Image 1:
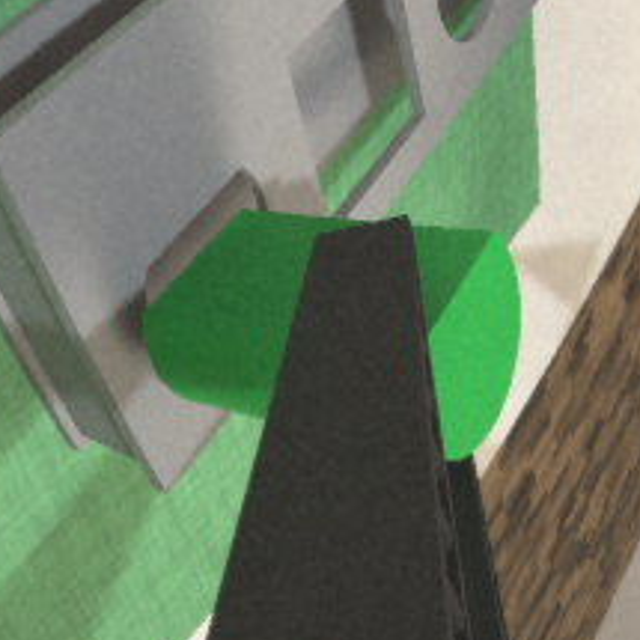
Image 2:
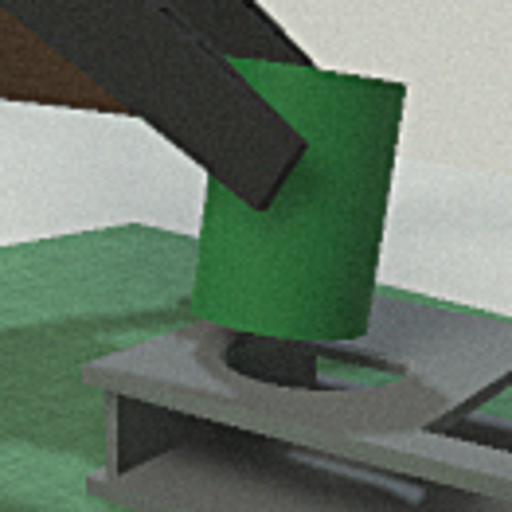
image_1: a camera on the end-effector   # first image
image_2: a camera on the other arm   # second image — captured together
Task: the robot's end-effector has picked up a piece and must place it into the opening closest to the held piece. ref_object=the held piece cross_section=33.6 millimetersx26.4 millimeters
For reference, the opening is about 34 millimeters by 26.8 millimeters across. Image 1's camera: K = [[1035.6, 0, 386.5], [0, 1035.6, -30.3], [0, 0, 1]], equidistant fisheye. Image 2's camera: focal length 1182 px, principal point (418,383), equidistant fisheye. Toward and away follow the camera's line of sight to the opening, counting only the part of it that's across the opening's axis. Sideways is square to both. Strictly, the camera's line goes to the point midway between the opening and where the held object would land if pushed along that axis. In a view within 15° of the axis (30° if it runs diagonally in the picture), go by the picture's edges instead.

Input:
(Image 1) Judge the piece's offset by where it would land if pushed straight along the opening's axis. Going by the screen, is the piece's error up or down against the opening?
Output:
The error is down on the screen.

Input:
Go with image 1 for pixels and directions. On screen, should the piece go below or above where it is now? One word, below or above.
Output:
above

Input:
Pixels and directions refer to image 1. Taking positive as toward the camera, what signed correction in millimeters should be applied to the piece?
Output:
-5 mm

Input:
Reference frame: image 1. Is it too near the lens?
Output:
Yes

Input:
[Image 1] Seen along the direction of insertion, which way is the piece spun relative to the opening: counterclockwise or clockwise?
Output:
It's spun clockwise.

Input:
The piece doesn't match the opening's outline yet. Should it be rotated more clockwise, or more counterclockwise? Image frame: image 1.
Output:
It should be rotated more counterclockwise.

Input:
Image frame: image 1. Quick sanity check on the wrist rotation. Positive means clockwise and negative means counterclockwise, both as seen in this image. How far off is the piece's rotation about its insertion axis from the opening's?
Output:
3°

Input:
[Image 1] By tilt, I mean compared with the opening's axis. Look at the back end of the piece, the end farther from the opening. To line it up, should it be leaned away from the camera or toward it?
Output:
Away

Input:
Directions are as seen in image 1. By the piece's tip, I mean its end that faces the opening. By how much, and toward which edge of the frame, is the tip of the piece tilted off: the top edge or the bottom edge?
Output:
6° toward the bottom edge

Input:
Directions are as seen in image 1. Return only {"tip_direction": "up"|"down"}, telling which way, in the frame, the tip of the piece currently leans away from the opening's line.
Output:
{"tip_direction": "down"}
